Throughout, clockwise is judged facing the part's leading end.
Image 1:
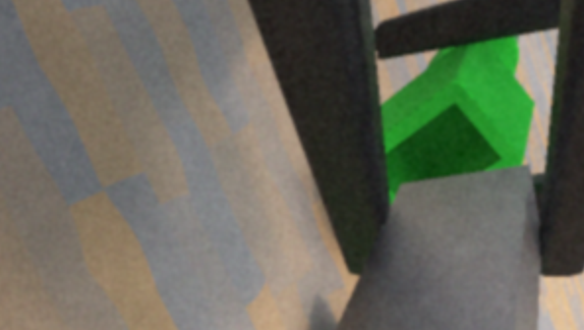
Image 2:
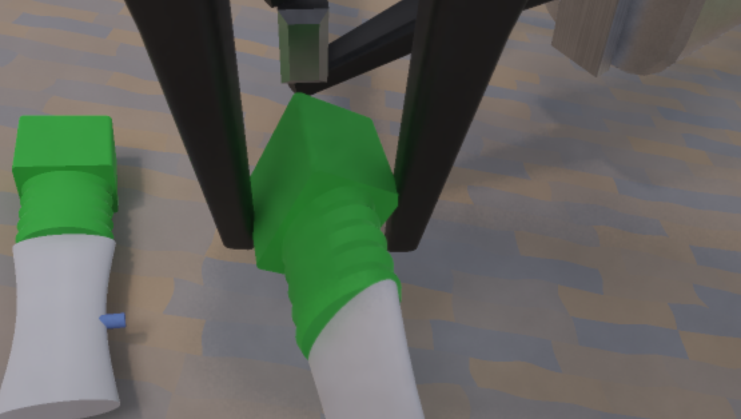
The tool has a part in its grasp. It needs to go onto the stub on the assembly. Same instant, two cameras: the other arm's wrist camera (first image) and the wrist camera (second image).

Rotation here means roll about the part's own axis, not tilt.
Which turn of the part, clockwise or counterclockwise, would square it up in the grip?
clockwise

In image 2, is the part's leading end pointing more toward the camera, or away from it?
away
